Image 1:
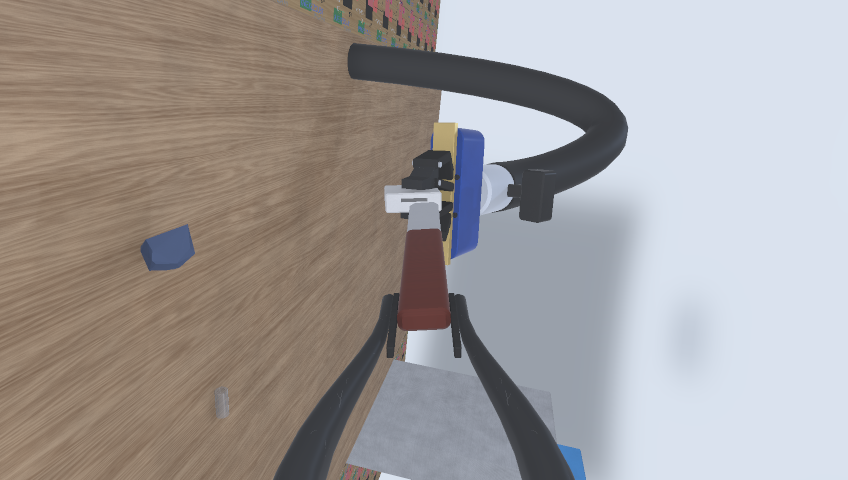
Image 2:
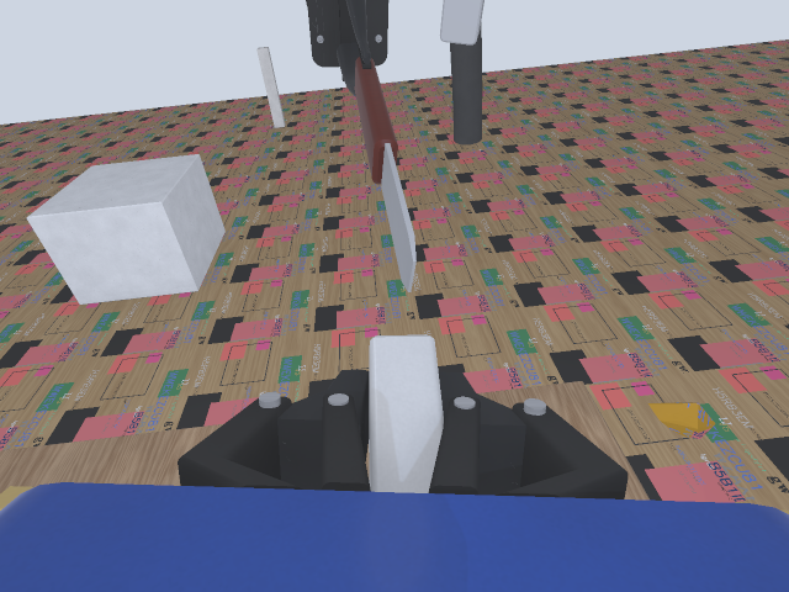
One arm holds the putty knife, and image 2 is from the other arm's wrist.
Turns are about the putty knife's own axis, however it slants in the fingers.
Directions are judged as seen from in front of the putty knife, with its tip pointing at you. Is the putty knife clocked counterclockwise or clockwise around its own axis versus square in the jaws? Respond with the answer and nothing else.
Clockwise
